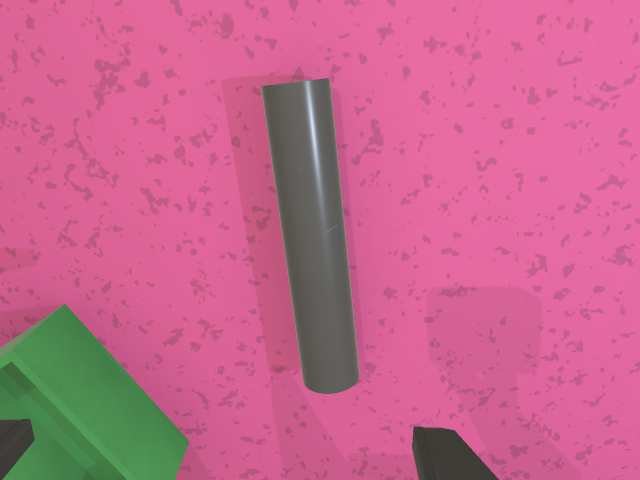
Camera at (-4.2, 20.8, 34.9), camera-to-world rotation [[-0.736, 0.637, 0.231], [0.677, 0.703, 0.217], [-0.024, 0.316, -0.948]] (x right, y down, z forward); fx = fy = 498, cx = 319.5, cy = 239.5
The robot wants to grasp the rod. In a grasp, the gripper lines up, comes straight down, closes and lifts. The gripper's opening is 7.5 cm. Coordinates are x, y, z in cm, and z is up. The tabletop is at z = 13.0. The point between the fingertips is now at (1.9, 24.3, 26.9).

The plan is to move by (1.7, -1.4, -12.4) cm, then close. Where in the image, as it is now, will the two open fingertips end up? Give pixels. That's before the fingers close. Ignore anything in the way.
(147, 238) and (319, 240)

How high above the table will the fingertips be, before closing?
1.5 cm

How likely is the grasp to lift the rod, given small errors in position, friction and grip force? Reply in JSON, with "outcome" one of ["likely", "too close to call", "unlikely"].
{"outcome": "unlikely"}

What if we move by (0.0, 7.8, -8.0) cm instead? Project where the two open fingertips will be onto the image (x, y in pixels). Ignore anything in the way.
(313, 412) and (509, 416)

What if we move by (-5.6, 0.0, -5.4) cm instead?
(268, 183) and (542, 185)
